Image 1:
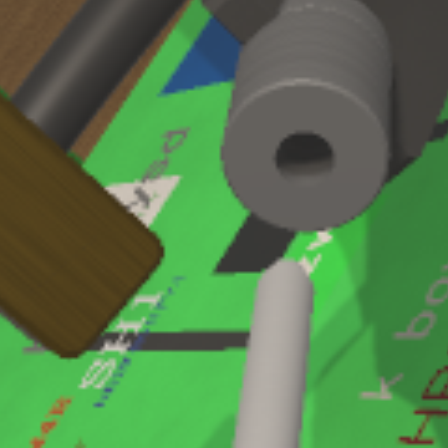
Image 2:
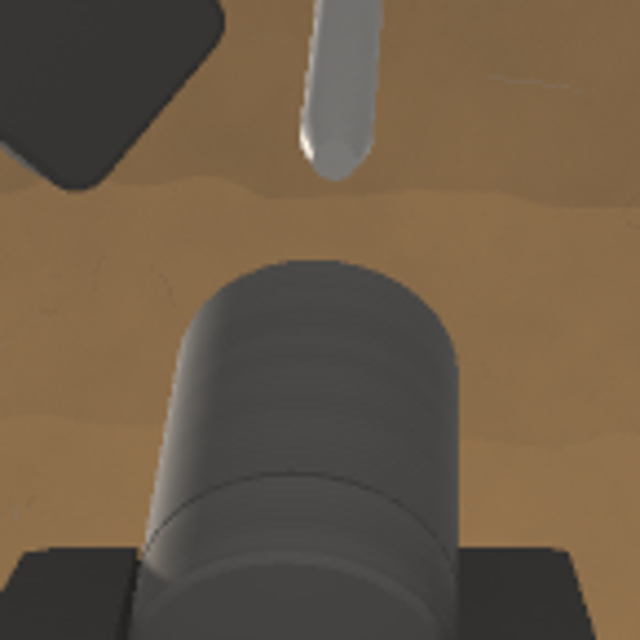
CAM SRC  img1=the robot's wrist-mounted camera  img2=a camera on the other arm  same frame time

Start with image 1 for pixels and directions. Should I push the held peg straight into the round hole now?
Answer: Yes. It's lined up and straight, so push it straight in.
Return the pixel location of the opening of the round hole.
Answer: (304, 159)
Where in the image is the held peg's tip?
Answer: (287, 273)
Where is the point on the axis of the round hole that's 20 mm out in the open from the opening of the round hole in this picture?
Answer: (294, 254)
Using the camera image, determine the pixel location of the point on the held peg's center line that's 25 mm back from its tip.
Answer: (268, 430)
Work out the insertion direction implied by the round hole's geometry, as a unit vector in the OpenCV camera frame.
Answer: [0.01, -0.55, 0.84]
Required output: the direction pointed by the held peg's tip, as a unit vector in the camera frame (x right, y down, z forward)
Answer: [0.01, -0.55, 0.83]
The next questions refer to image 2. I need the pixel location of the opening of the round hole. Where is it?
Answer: (318, 371)
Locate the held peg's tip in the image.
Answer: (334, 161)
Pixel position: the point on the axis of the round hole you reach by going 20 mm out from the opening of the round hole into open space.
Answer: (335, 192)
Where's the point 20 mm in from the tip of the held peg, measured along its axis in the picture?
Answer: (347, 22)
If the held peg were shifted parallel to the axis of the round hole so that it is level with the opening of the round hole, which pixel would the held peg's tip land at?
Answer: (314, 367)
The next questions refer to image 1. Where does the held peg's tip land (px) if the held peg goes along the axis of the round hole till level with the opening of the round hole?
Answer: (300, 159)
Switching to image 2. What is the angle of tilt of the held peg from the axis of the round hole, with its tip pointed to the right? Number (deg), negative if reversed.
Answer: 0
